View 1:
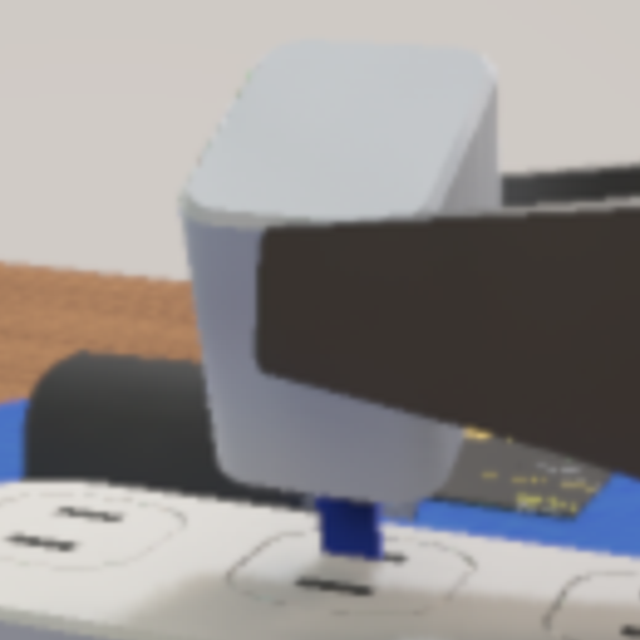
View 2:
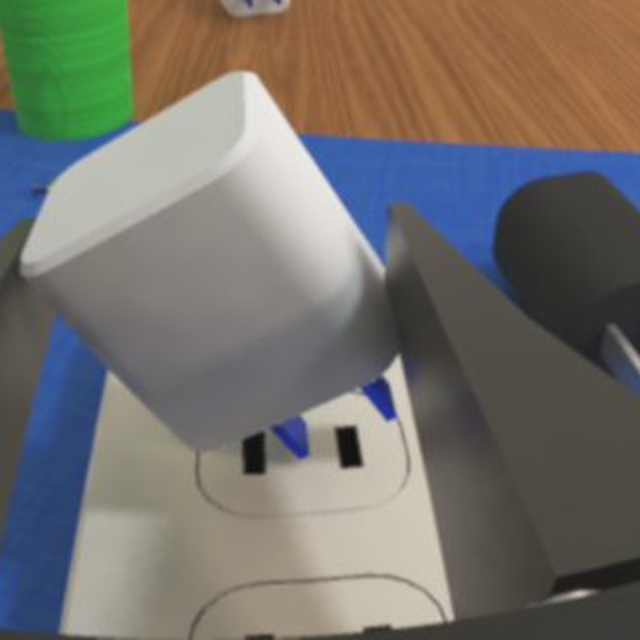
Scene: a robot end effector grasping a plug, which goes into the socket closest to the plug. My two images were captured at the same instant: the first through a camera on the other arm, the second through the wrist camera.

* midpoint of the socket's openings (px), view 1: (352, 570)
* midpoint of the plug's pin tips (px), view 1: (370, 514)
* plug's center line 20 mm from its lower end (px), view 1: (358, 363)
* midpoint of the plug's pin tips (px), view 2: (346, 424)
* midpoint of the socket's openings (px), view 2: (301, 450)
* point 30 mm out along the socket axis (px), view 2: (297, 273)
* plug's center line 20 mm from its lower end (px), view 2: (267, 329)
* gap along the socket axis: 4.5 mm
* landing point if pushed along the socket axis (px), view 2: (346, 446)
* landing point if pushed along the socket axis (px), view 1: (366, 555)

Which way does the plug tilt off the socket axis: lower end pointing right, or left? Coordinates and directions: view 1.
right

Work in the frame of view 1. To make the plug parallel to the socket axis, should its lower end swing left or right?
left

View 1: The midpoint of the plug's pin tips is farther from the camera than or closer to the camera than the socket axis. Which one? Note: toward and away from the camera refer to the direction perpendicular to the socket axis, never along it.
farther

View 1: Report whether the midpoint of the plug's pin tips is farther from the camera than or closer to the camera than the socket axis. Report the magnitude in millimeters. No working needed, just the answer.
5.8 mm farther

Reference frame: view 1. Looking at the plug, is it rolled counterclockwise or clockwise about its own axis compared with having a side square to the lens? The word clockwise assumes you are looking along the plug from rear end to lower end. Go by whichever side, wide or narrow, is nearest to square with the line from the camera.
clockwise

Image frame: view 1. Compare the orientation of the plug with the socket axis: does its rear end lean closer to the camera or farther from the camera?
closer

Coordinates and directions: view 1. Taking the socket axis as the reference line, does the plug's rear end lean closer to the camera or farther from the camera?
closer

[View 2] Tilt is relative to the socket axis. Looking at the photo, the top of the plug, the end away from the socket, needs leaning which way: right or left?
right

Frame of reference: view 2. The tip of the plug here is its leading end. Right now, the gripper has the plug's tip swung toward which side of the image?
Right
